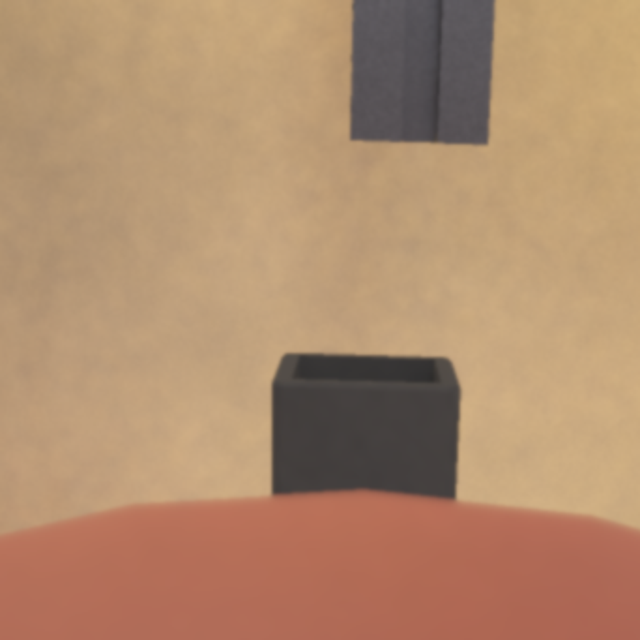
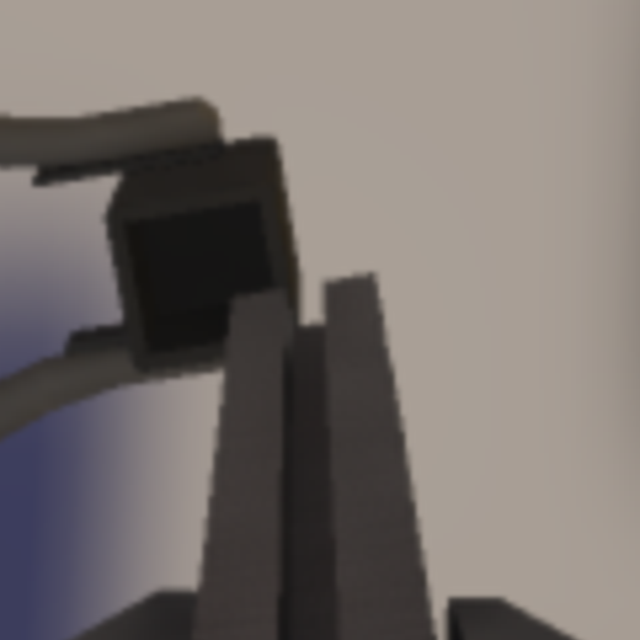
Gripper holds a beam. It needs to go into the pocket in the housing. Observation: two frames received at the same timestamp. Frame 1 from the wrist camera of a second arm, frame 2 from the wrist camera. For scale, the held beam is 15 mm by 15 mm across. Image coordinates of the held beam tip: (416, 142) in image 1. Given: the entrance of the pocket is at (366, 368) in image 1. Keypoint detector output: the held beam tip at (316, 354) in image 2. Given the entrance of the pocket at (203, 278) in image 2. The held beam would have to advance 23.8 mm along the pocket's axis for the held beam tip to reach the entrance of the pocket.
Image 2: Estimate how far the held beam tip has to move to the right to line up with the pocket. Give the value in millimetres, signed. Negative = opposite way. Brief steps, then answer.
Leading end at (316, 354), pocket at (203, 278)
Gap along the axis ≈ 23.8 mm
Pushed straight in, it lands at (315, 303)
Its miss has a component of 112.0 px to the right
Scale that way ≈ 8.78 px/mm
Offset = 112.0 / 8.78 = 12.8 mm
Answer: -12.8
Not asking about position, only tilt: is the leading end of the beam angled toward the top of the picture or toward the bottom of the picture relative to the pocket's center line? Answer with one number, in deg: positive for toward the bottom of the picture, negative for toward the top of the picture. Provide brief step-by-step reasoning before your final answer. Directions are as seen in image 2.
Leading end at (316, 354)
50 mm back along its center line: (321, 499)
If it were straight, that would be at (321, 499)
The difference has a component of 0.0 px toward the bottom of the picture
At about 11.38 px/mm, that's 0.0 / 11.38 = 0.0 mm
Its tail end leans asin(0.0 / 50) = 0° that way
Answer: 0
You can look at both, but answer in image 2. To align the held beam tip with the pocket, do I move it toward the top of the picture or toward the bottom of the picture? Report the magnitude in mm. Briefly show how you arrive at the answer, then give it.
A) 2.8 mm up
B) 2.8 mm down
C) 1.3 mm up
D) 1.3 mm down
Leading end at (316, 354), pocket at (203, 278)
Gap along the axis ≈ 23.8 mm
Pushed straight in, it lands at (315, 303)
Its miss has a component of 24.3 px toward the bottom of the picture
Scale that way ≈ 8.57 px/mm
Offset = 24.3 / 8.57 = 2.8 mm
Answer: A
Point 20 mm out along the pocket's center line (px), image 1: (371, 179)
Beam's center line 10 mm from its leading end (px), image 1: (419, 47)
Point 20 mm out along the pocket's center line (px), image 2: (195, 318)
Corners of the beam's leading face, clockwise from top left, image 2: (232, 297), (375, 271), (400, 409), (259, 434)
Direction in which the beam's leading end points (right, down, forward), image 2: [0.03, -0.25, 0.97]
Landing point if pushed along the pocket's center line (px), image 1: (409, 352)
